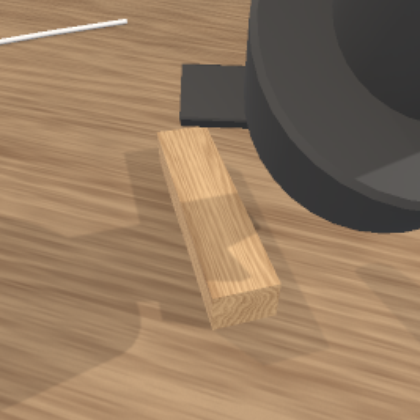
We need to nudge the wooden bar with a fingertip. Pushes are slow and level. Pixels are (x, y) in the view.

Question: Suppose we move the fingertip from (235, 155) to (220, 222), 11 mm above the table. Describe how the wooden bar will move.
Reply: It slides along with almost no turn.
